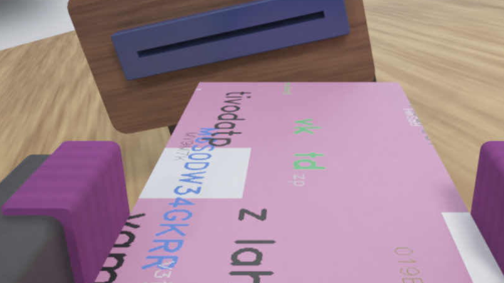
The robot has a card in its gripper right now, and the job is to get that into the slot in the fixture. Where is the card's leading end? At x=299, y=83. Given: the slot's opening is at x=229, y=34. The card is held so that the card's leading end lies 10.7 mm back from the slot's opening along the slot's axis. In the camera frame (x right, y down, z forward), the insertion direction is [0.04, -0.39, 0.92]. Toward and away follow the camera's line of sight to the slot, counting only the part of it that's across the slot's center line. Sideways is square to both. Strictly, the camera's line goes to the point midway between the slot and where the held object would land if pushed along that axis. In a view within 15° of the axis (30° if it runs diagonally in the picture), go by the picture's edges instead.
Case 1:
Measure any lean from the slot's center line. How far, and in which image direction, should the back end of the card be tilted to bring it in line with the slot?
2.1° to the left
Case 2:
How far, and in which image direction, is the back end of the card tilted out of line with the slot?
2.1° to the right
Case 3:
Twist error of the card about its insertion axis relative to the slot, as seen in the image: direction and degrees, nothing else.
clockwise 12.7°
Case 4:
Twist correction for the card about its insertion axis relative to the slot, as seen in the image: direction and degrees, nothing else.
counterclockwise 12.7°
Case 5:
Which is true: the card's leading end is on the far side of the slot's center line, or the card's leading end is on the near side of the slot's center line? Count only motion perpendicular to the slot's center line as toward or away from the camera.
far side
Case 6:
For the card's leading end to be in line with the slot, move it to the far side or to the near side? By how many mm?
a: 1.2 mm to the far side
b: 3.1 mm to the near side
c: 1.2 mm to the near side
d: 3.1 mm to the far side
b
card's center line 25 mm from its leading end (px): x=299, y=119
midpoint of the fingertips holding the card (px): x=300, y=214
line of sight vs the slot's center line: 16.5°
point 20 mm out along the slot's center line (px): x=216, y=53
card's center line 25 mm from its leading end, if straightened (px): x=295, y=118
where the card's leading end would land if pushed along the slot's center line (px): x=300, y=71
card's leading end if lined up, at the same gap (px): x=222, y=44
